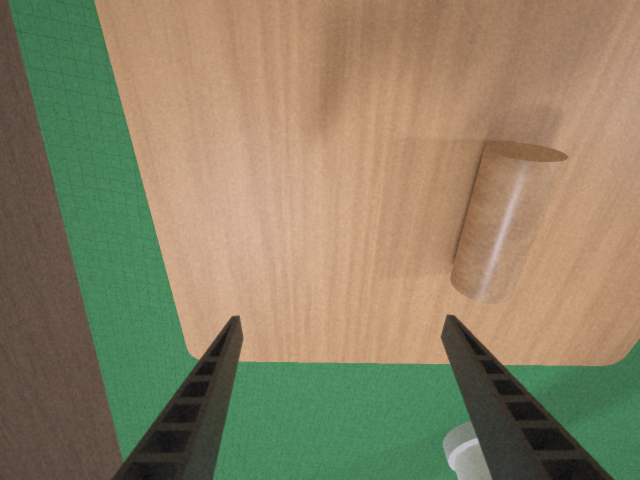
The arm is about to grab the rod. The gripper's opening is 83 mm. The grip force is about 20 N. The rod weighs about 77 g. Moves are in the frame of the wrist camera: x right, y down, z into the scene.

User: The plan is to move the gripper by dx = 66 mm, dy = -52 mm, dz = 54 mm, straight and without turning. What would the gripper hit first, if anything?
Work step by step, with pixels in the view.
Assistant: Path of the gripper's tip: (342, 326) to (449, 211)
Height above the table: 107 mm to 34 mm
After 91 mm, a finger hits the rod at (517, 229).
Answer: The rod
